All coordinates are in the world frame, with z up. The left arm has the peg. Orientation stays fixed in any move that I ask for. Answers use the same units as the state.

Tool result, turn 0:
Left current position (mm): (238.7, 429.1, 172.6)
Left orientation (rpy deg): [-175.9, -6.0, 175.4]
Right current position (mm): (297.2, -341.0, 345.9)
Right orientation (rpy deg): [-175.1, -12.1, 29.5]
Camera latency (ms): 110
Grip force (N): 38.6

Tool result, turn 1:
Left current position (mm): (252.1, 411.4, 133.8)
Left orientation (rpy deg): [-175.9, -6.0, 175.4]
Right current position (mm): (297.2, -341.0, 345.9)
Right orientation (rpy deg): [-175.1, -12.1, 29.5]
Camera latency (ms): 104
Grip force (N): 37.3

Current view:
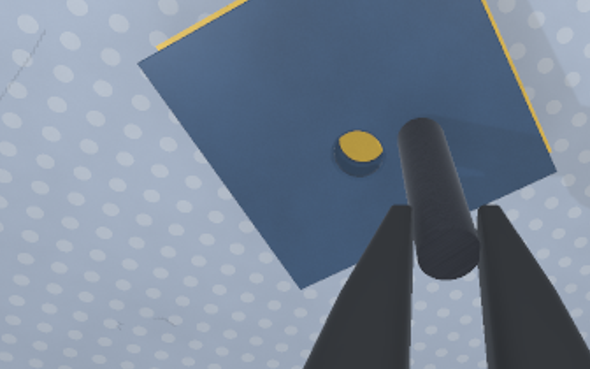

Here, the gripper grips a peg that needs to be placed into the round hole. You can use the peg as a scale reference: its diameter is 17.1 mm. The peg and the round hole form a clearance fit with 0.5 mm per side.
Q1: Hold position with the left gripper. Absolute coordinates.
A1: (252.1, 411.4, 133.8)
